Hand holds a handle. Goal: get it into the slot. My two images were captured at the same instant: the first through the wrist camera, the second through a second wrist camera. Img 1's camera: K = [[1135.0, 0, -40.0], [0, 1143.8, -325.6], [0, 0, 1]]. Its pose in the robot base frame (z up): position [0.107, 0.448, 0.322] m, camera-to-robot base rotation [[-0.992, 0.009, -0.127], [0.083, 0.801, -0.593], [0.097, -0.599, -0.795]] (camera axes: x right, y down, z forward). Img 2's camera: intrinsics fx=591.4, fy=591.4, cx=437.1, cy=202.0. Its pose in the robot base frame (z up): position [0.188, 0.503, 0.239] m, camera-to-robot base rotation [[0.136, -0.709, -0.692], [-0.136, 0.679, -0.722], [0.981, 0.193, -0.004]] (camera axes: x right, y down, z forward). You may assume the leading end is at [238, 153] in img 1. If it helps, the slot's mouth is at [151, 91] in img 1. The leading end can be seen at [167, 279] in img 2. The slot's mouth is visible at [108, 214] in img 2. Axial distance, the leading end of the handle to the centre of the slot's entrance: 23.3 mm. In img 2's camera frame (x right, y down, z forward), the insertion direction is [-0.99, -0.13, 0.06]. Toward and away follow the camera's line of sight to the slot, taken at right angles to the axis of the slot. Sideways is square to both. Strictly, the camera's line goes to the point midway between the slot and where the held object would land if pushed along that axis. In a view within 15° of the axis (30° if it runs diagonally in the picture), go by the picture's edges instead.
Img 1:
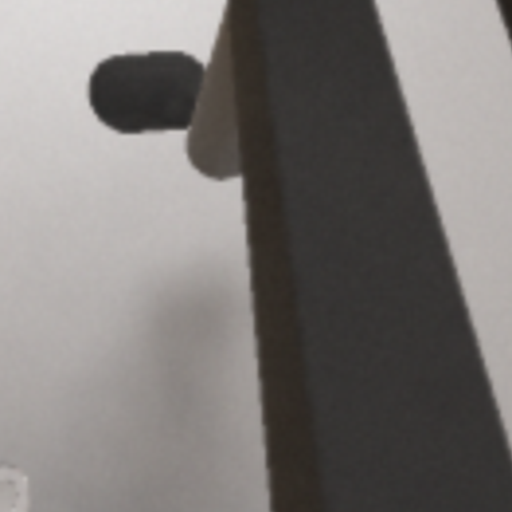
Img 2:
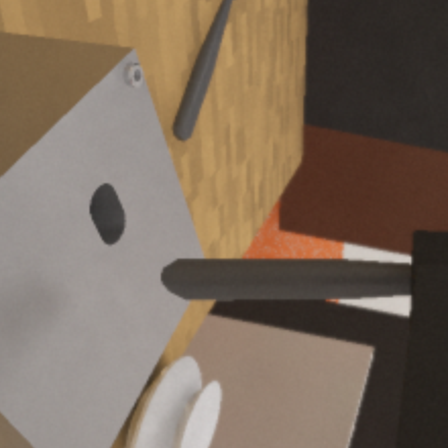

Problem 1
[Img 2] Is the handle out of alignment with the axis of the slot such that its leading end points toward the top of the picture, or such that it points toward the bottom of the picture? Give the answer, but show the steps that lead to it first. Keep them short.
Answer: Leading end at [167, 279]
50 mm back along its center line: [355, 279]
If it were straight, that would be at [350, 306]
The difference has a component of 26.4 px toward the top of the picture
At about 3.78 px/mm, that's 26.4 / 3.78 = 7.0 mm
Its tail end leans asin(7.0 / 50) = 8° that way, so its leading end points toward the bottom of the picture
=> Down
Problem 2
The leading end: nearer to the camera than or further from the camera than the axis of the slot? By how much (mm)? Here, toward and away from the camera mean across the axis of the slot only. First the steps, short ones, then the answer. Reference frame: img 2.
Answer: Img 2: leading end at [167, 279], slot at [108, 214]
Img 1: leading end at [238, 153], slot at [151, 91]
Let g be the gap along the axis, d the offset away from img 2's camera, and s the offset downward in img 2
s ≈ 15.2 mm
In img 2 it looks 16.5 mm out along the axis: 0.85 g + 0.53 d - 0.03 s = 16.5
In img 1 it looks -1.3 mm out along the axis: 0.33 g + 0.91 d - 0.27 s = -1.3
Solving: g = 23.3 mm, d = -5.4 mm
=> 5.4 mm nearer
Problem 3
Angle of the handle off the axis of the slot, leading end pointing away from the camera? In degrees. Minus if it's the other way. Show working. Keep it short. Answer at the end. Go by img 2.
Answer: If it were straight, the handle would be seen about 63° from end-on
It's seen about 70° from end-on
Its tail end leans 70 - 63 = 7° further from the camera, so its leading end points nearer to the camera
=> -7
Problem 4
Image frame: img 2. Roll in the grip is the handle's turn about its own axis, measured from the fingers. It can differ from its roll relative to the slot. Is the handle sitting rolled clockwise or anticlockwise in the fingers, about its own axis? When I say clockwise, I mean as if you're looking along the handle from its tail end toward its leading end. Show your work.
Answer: Across its leading end, its midline runs from [165, 287] to [169, 271]
Square in the fingers, that would run from [164, 286] to [169, 273]
So it's rolled about 19° anticlockwise
=> Anticlockwise
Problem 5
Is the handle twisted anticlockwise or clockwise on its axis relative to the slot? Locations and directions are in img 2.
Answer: Anticlockwise
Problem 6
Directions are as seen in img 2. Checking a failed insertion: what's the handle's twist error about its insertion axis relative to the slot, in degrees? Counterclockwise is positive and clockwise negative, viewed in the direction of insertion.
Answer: 15°
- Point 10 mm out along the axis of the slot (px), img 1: [161, 70]
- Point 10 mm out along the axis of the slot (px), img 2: [142, 219]
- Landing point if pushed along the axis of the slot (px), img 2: [84, 267]
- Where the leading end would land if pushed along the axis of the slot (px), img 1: [205, 194]
